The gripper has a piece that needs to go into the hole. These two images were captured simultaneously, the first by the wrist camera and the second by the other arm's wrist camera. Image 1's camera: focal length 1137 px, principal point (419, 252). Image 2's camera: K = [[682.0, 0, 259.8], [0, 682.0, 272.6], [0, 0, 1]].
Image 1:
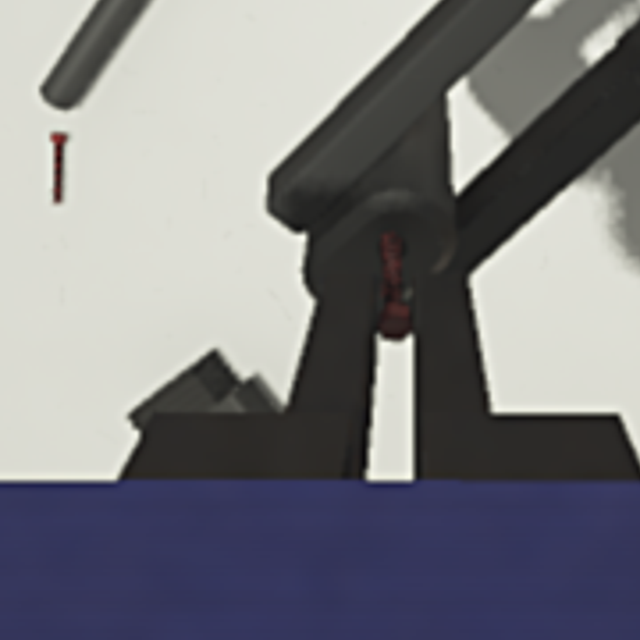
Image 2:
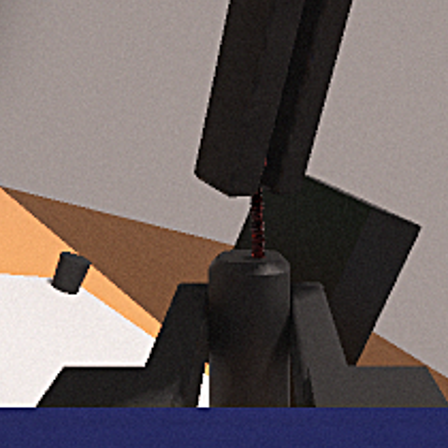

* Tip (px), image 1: (389, 239)
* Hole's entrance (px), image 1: (392, 248)
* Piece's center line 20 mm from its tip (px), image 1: (395, 322)
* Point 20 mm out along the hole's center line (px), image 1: (390, 331)
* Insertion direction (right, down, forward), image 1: [0.00, -0.57, 0.82]
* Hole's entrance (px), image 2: (251, 257)
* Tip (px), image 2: (258, 257)
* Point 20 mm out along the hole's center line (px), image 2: (251, 161)
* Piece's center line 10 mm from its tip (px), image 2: (256, 210)
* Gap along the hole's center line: 0.000 m
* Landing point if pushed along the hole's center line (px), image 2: (258, 258)
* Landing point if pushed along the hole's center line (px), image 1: (389, 239)
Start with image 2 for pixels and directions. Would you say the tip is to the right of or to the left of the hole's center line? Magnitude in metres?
Right, 0.001 m
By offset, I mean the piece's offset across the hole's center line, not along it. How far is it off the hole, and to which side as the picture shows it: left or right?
1 mm to the right
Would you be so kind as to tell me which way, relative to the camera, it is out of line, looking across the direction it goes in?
Toward the camera
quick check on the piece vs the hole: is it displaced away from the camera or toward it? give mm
toward the camera, 1 mm
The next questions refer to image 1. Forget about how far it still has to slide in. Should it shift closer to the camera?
No
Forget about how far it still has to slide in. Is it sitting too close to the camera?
Yes
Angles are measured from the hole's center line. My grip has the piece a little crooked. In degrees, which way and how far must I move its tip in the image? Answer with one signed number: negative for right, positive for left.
-3°
